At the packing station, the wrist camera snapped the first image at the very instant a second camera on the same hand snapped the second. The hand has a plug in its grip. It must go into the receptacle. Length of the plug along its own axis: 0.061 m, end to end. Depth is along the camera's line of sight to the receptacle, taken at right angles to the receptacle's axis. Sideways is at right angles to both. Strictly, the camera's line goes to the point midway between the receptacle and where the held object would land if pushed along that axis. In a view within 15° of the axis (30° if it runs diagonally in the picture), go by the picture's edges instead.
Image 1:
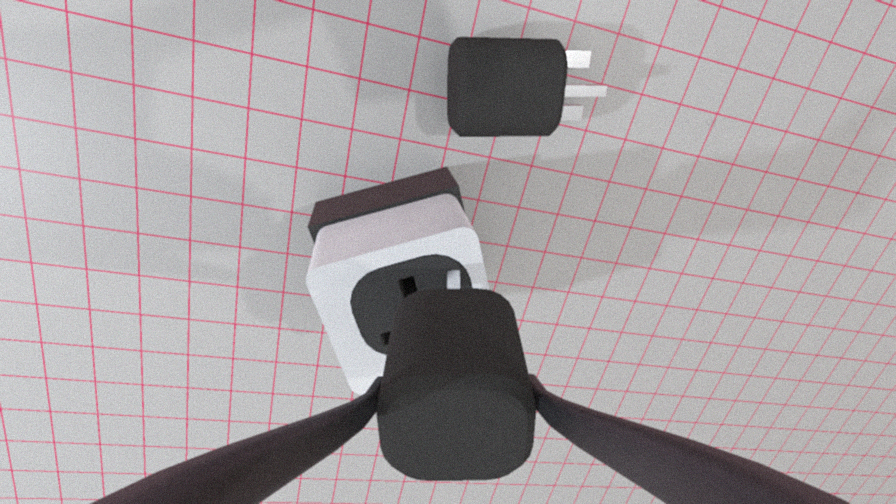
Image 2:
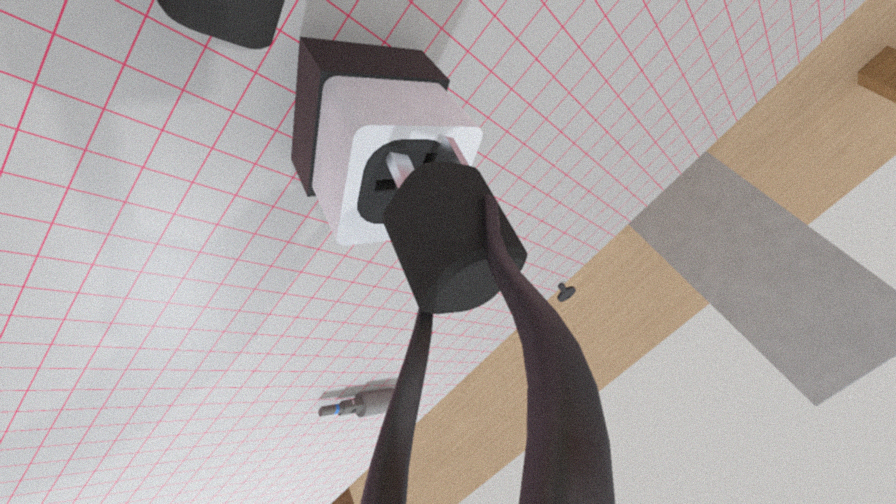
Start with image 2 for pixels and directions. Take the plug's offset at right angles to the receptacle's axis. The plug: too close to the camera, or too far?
Too close
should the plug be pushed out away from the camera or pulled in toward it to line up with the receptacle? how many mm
pushed out away from the camera, 11.0 mm
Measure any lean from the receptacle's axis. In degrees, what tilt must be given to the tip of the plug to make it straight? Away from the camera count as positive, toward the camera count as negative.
+7°
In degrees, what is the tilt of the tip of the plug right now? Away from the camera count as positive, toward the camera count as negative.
-7°
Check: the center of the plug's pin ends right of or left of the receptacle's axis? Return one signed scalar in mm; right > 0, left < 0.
8.5
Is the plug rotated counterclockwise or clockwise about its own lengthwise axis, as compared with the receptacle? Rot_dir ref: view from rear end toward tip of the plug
clockwise
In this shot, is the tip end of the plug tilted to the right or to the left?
It's tilted to the right.
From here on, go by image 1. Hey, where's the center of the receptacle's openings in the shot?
[415, 307]
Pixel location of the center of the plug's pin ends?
[454, 298]
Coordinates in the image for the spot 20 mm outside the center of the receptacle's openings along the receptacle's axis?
[421, 340]
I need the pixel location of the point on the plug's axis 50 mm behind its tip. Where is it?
[455, 404]
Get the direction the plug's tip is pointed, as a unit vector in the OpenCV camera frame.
[0.00, -0.44, 0.90]
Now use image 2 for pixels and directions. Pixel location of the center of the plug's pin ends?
[412, 159]
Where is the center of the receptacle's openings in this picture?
[403, 184]
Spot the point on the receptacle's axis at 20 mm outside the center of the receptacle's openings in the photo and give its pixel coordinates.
[423, 214]
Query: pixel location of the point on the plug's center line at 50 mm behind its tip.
[463, 261]
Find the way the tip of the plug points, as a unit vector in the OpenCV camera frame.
[-0.39, -0.79, 0.47]
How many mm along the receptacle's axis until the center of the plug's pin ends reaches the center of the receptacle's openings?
2.6 mm
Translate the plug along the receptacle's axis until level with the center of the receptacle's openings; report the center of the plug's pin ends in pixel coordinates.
[409, 155]
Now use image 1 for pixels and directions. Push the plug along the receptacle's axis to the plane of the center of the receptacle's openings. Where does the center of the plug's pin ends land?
[452, 295]
